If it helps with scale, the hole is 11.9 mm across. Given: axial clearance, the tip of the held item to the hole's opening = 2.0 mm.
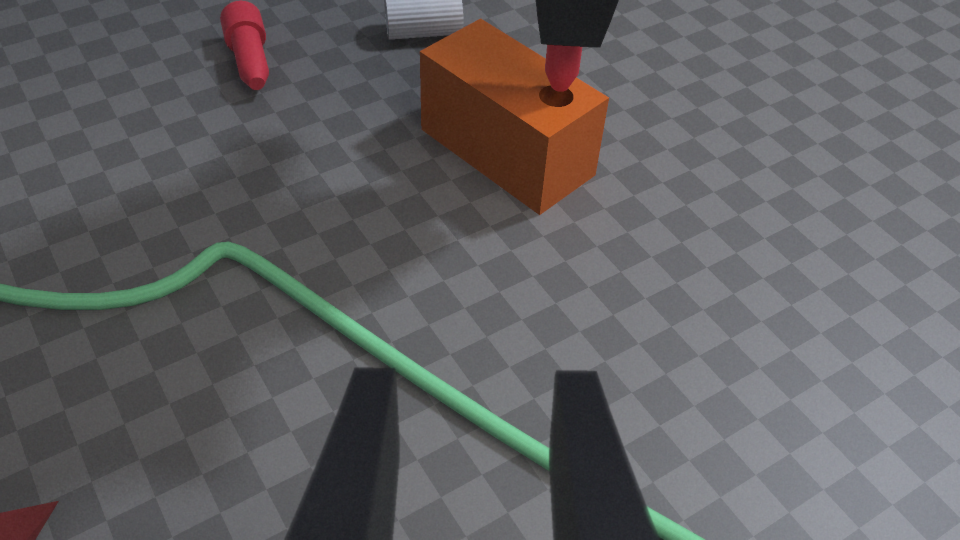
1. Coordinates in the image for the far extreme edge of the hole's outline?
(557, 85)

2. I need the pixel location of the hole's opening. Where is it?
(556, 95)

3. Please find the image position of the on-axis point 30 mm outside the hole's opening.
(565, 20)

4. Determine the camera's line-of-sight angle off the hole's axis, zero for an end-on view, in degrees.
52

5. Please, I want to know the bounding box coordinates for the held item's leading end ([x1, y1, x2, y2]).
[551, 79, 568, 91]

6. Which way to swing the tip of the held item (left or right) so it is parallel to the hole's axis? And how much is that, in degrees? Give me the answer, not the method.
0°

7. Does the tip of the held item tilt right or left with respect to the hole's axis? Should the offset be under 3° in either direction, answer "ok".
ok

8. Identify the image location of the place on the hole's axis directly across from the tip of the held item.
(556, 91)

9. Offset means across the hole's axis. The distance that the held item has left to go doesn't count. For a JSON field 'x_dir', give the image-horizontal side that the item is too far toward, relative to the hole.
right

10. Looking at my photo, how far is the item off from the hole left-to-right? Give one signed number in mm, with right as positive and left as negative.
+0.8 mm

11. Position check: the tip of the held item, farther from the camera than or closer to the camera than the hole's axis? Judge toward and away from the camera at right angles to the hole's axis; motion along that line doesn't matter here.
Farther

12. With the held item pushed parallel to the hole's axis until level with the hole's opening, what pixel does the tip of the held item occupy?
(559, 90)

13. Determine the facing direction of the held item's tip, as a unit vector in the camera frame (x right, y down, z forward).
[-0.02, 0.61, 0.79]

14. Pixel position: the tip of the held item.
(560, 85)
